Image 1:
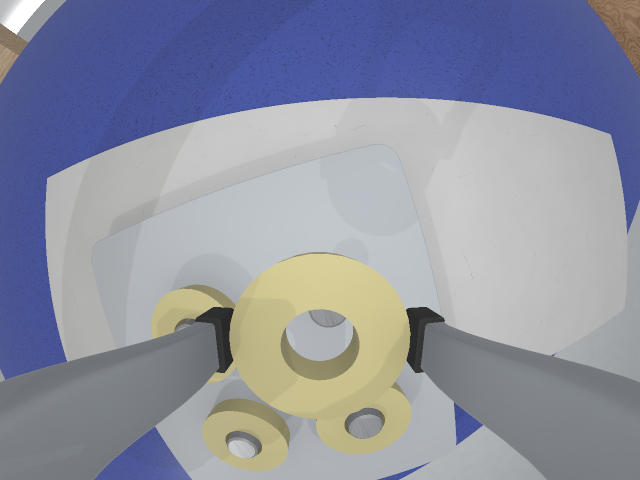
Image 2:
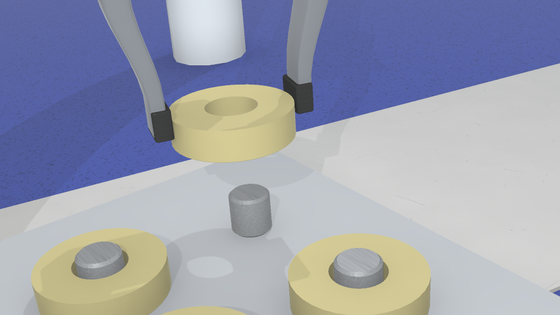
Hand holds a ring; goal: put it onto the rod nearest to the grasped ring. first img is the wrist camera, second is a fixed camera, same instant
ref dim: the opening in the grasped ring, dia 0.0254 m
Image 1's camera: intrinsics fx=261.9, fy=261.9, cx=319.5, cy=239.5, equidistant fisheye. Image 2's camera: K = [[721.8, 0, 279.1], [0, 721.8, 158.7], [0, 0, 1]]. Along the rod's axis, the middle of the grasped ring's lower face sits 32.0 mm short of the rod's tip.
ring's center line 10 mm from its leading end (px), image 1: [319, 340]
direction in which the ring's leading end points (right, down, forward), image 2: [0.06, 0.90, 0.43]
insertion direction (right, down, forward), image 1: [0.00, 0.00, 1.00]
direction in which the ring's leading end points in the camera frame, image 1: [-0.01, 0.01, 1.00]
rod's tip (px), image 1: [329, 308]
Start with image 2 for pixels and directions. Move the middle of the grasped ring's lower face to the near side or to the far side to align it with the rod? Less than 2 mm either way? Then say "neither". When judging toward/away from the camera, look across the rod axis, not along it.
neither
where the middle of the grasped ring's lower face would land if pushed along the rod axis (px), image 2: [239, 194]
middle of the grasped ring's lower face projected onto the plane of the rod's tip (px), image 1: [319, 309]
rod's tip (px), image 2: [248, 192]
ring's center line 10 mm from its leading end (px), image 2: [232, 116]
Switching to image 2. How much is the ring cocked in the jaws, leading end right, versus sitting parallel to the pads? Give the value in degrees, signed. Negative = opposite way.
-1
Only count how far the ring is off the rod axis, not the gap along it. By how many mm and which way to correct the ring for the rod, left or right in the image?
4.5 mm right
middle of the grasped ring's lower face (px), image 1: [319, 331]
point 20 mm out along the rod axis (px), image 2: [245, 156]
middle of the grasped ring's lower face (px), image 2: [234, 135]
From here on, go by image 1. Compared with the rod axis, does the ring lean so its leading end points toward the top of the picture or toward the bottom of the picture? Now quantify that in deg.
0 deg
